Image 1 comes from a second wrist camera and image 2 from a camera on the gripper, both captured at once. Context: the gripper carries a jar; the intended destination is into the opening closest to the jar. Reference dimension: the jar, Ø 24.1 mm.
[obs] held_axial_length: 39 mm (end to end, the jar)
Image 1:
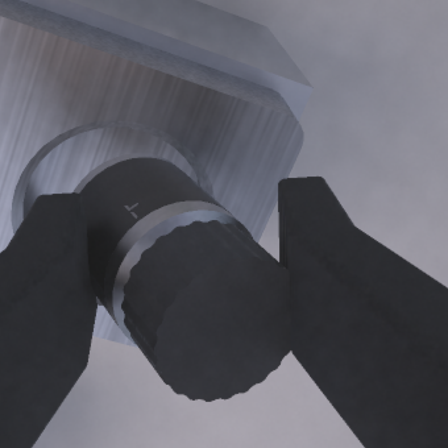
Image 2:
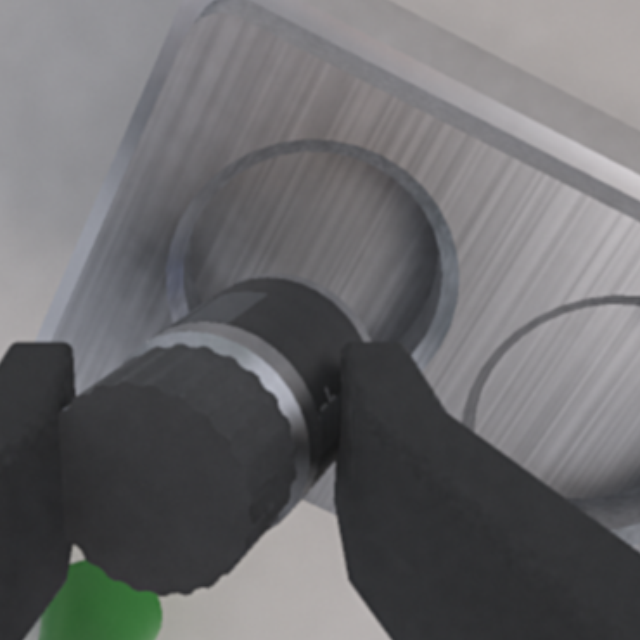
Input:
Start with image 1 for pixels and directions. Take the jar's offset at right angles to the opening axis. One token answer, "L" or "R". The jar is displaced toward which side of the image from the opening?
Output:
R

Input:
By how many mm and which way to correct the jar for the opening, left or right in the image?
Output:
2.0 mm left

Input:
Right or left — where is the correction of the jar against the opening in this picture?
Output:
Left

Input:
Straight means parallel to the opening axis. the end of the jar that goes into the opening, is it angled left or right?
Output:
left

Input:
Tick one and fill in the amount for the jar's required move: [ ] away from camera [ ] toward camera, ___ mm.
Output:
Away from camera, 6.0 mm

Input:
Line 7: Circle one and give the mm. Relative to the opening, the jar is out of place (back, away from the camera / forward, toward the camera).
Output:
Forward, toward the camera, 6.0 mm

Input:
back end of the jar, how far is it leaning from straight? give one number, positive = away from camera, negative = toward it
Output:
+2°

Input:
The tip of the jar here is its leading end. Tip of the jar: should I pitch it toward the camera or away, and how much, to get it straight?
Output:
Away, 2°
